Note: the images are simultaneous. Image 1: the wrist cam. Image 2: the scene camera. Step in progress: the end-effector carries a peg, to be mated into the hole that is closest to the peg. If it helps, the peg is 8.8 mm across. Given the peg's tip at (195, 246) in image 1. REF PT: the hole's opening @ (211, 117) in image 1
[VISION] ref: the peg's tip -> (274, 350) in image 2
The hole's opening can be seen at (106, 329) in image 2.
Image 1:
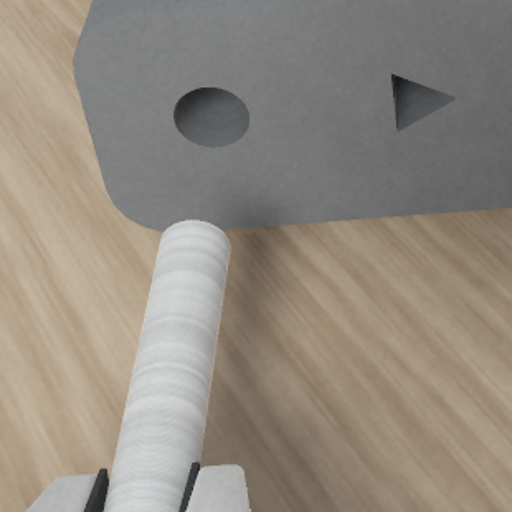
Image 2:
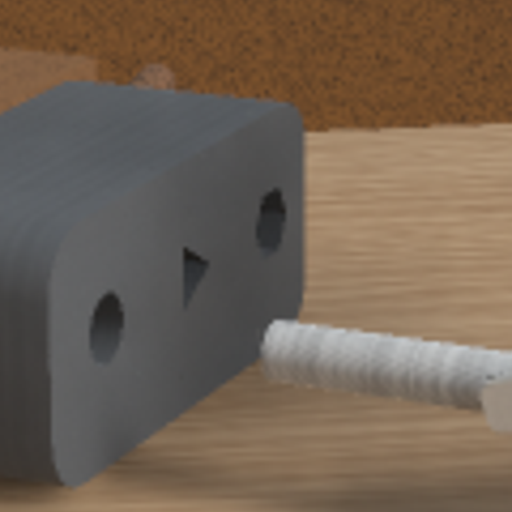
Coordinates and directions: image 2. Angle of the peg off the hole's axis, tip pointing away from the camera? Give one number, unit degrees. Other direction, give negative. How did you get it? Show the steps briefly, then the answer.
If it were straight, the peg would be seen about 67° from end-on
It's seen about 67° from end-on
Its tail end leans 67 - 67 = 0°
Answer: 0

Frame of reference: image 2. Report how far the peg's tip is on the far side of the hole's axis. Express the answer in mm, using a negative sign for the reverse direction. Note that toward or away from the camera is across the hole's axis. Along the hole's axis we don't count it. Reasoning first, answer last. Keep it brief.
Image 2: tip at (274, 350), hole at (106, 329)
Image 1: tip at (195, 246), hole at (211, 117)
Let g be the gap along the axis, d the offset away from image 2's camera, and s the offset downward in image 2
s ≈ -0.3 mm
In image 2 it looks 24.2 mm out along the axis: 0.9 g + 0.43 d = 24.2
In image 1 it looks 0.7 mm across the axis (right is positive): 1.0 d - 0.06 s = 0.7
Solving: g = 26.6 mm, d = 0.7 mm
Answer: +0.7

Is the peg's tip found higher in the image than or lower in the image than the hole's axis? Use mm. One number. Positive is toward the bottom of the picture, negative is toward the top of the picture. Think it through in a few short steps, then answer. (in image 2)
Tip at (274, 350), hole at (106, 329)
Gap along the axis ≈ 26.5 mm
Pushed straight in, it lands at (108, 327)
Its miss has a component of 1.8 px toward the top of the picture
Scale that way ≈ 6.84 px/mm
Offset = 1.8 / 6.84 = 0.3 mm
Answer: -0.3
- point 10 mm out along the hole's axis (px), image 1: (204, 162)
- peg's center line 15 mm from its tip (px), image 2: (371, 364)
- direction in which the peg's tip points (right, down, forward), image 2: [-0.89, -0.14, 0.44]
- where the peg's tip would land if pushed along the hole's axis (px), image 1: (216, 117)

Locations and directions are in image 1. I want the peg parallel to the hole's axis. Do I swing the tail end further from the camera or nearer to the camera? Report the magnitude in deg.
0 deg
